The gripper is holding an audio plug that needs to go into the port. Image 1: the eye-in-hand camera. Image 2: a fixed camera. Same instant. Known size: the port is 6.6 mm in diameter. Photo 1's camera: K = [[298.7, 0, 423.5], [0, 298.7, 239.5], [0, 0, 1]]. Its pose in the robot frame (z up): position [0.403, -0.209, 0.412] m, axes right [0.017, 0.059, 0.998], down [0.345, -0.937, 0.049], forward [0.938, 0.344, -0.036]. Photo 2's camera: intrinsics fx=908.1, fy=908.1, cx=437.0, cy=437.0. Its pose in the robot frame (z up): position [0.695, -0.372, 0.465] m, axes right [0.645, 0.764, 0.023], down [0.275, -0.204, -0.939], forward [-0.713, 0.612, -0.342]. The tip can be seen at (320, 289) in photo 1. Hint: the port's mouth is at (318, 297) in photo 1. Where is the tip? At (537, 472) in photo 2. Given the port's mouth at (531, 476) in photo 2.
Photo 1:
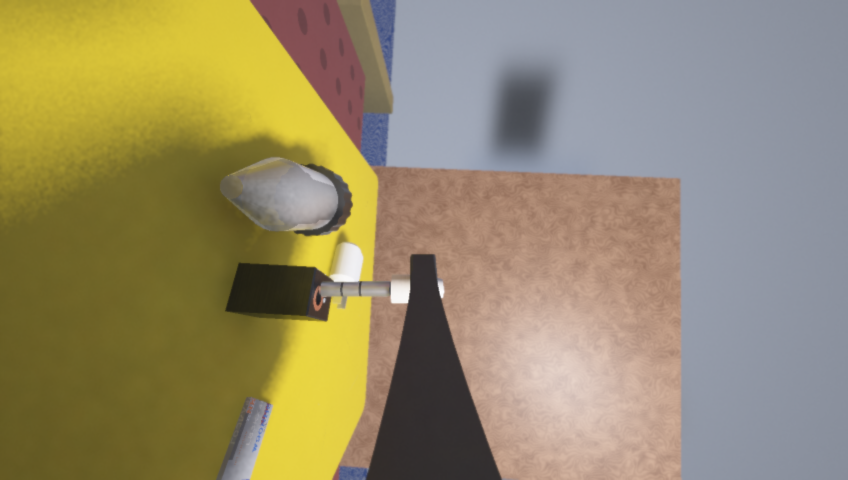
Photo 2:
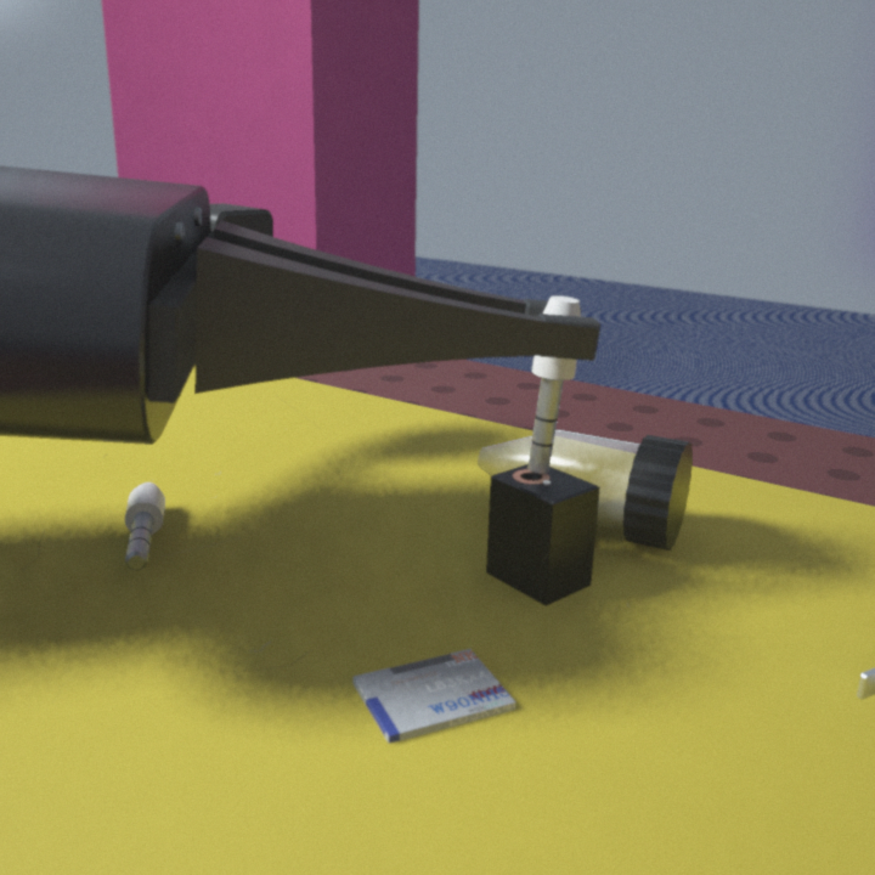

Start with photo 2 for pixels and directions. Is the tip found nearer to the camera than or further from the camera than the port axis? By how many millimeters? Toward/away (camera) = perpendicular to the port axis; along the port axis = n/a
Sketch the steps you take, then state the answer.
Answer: Photo 2: tip at (537, 472), port at (531, 476)
Photo 1: tip at (320, 289), port at (318, 297)
Let g be the gap along the axis, d the offset away from photo 2's camera, and s the offset to the right in photo 2
s ≈ 1.9 mm
In photo 2 it looks 1.5 mm out along the axis: 0.93 g + 0.38 d = 1.5
In photo 1 it looks -3.6 mm across the axis (down is positive): -0.82 d - 0.57 s = -3.6
Solving: g = 0.4 mm, d = 3.1 mm
Answer: 3.1 mm further
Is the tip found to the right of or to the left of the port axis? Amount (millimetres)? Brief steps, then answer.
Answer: Tip at (537, 472), port at (531, 476)
Gap along the axis ≈ 0.3 mm
Pushed straight in, it lands at (537, 473)
Its miss has a component of 6.4 px to the right
Scale that way ≈ 3.44 px/mm
Offset = 6.4 / 3.44 = 1.9 mm
Answer: 1.9 mm right
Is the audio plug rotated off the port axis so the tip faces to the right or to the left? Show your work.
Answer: Tip at (537, 472)
50 mm back along its center line: (564, 304)
If it were straight, that would be at (548, 303)
The difference has a component of 15.2 px to the right
At about 3.66 px/mm, that's 15.2 / 3.66 = 4.2 mm
Its rear end leans asin(4.2 / 50) = 5° that way, so its tip points to the left
Answer: left
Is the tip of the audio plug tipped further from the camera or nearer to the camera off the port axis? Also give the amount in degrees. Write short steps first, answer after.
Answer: If it were straight, the audio plug would be seen about 68° from end-on
It's seen about 69° from end-on
Its rear end leans 69 - 68 = 1° further from the camera, so its tip points nearer to the camera
Answer: 1 degree nearer
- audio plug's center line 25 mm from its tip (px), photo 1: (380, 288)
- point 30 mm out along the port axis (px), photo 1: (390, 301)
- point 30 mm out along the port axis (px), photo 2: (537, 377)
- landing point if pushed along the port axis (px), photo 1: (319, 289)
